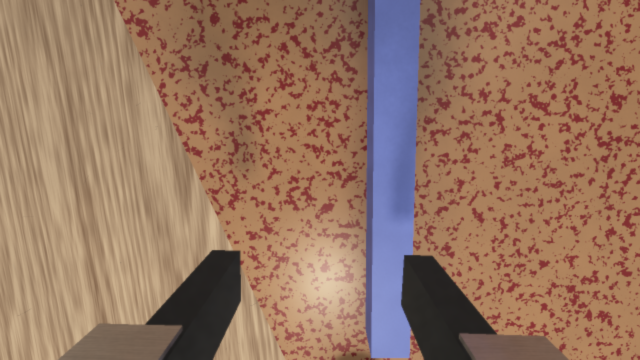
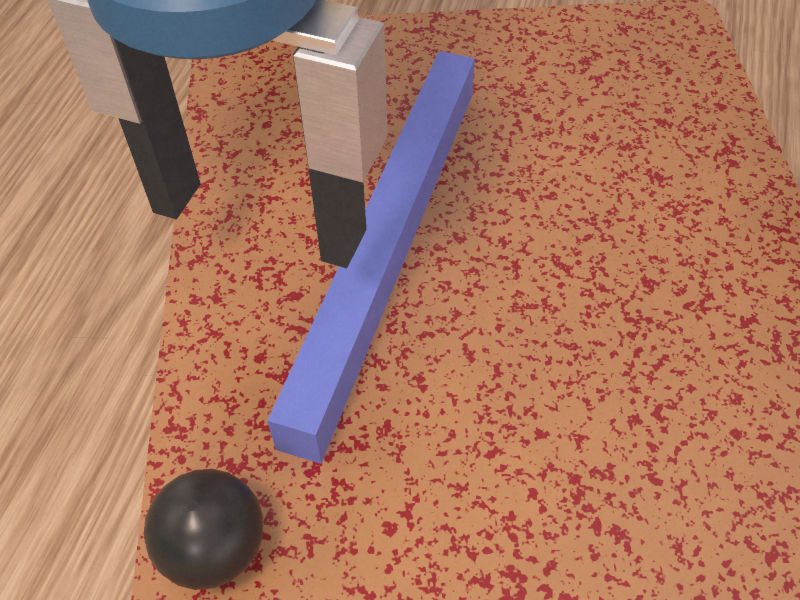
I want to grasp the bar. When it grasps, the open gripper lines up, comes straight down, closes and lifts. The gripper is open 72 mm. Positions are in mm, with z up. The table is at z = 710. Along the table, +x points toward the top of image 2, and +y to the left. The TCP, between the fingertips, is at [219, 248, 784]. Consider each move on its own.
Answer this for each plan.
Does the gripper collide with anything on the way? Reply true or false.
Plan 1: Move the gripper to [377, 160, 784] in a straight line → false
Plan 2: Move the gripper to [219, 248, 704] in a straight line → true
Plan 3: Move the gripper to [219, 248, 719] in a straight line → true
